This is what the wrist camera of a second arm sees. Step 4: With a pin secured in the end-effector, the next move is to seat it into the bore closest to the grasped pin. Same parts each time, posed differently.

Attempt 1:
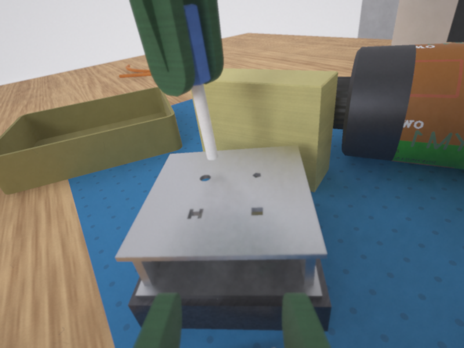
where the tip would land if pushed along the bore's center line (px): (215, 169)

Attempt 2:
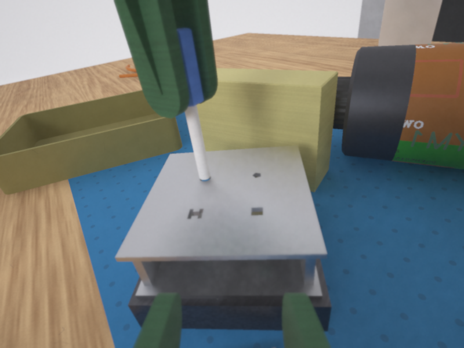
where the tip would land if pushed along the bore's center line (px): (205, 178)

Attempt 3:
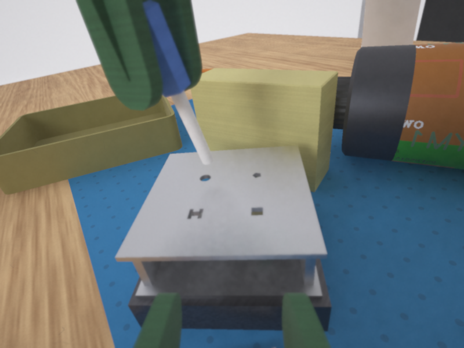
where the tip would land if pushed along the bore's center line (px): (211, 180)

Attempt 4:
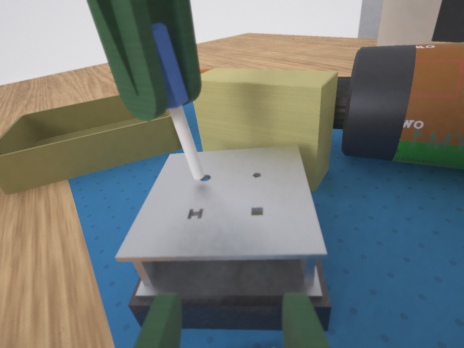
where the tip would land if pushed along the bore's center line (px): (200, 182)

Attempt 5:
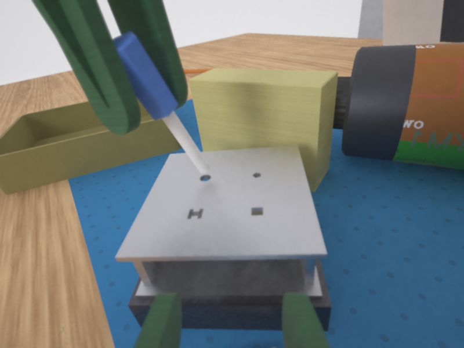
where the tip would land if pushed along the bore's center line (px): (206, 178)
